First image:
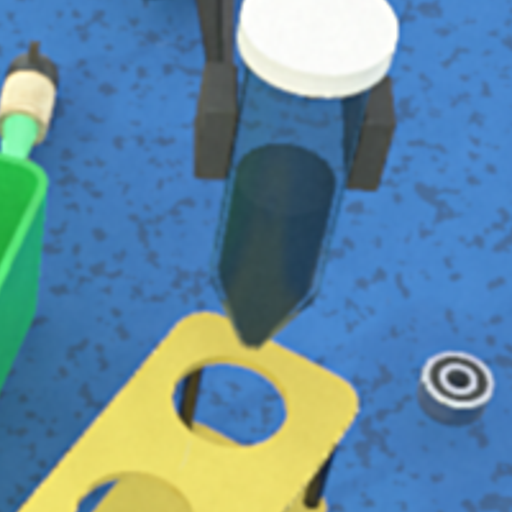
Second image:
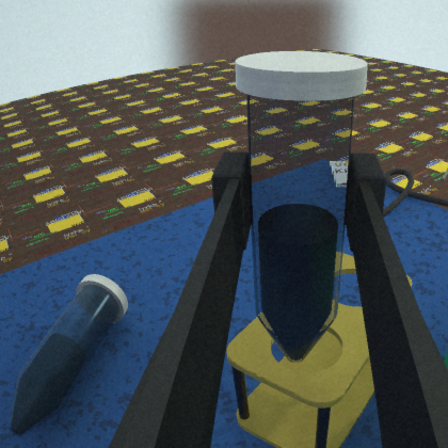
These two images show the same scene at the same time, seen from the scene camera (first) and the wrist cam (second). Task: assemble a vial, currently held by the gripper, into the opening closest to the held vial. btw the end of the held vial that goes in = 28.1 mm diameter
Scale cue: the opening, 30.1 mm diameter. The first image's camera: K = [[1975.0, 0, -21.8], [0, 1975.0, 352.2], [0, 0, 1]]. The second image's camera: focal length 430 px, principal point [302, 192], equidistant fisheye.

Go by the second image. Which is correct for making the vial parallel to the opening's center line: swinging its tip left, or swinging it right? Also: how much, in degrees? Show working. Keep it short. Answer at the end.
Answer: Tip at [295, 355]
50 mm back along its center line: [297, 247]
If it were straight, that would be at [296, 246]
The difference has a component of 0.9 px right
At about 3.24 px/mm, that's 0.9 / 3.24 = 0.3 mm
Its back end leans asin(0.3 / 50) = 0° that way
Final answer: 0°
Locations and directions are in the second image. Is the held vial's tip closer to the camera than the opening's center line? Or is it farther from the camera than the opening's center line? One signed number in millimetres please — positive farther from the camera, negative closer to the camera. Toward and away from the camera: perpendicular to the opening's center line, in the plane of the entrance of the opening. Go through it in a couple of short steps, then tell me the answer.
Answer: The second image: tip at [295, 355], opening at [306, 345]
The first image: tip at [251, 340], opening at [230, 400]
Let g be the gap along the axis, d the offset away from the second image's camera, and s the offset to the right in the second image
s ≈ -4.3 mm
In the second image it looks -4.2 mm out along the axis: 0.69 g + 0.73 d + 0.01 s = -4.2
In the first image it looks 16.4 mm out along the axis: 0.63 g - 0.76 d - 0.13 s = 16.4
Solving: g = 8.5 mm, d = -13.8 mm
Final answer: -13.8
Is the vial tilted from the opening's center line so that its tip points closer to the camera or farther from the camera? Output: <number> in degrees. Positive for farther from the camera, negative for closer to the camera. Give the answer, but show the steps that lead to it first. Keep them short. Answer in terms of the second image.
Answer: If it were straight, the vial would be seen about 42° from end-on
It's seen about 42° from end-on
Its back end leans 42 - 42 = 0°
Final answer: 0
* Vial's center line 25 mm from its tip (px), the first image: [265, 275]
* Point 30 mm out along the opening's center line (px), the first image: [246, 325]
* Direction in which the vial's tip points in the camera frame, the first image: [-0.03, 0.64, 0.76]
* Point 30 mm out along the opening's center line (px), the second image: [308, 290]
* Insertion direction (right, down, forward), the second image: [-0.02, 0.90, 0.44]
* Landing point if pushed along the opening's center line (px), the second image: [295, 370]
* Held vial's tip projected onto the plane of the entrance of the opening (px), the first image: [246, 361]
